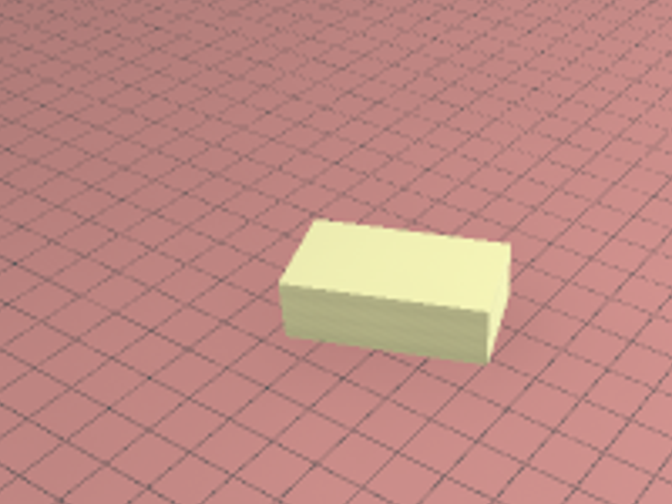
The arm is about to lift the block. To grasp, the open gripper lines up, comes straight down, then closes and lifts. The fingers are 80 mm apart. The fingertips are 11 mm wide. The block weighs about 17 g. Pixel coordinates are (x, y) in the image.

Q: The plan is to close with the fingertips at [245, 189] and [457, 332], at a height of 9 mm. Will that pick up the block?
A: No.
